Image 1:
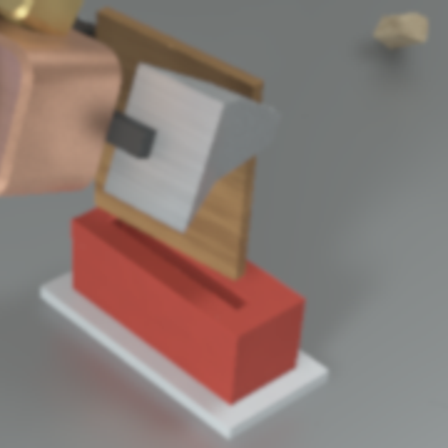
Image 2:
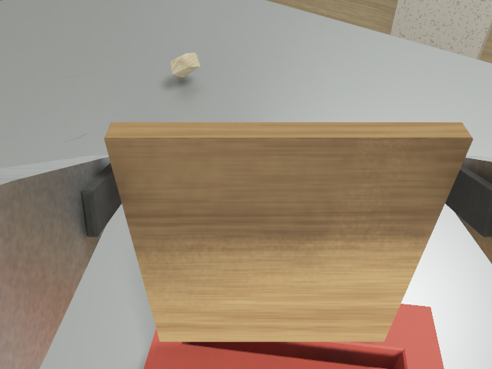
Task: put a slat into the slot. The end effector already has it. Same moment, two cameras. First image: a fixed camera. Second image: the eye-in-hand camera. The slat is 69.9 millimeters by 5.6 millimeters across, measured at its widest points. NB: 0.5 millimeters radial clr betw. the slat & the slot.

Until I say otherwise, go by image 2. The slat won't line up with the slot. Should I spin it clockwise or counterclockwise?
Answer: Spin it 7° clockwise.
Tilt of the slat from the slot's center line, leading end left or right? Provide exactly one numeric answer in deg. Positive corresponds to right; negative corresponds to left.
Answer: 0
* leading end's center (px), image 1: (167, 238)
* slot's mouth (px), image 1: (178, 259)
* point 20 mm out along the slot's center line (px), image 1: (180, 214)
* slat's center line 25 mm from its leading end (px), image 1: (170, 181)
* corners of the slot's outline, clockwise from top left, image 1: (109, 219), (122, 213), (249, 301), (237, 308)
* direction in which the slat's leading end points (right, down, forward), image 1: [-0.04, 0.66, 0.75]
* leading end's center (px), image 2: (271, 333)
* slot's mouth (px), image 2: (291, 346)
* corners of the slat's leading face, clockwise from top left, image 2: (162, 325), (379, 325), (384, 341), (159, 341)
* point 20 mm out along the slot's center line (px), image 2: (296, 312)
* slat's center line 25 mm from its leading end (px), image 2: (275, 287)
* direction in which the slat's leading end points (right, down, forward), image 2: [0.00, 0.74, 0.67]
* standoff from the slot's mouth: 5.4 mm
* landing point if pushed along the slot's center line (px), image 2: (270, 341)
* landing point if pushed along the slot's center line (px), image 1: (167, 250)
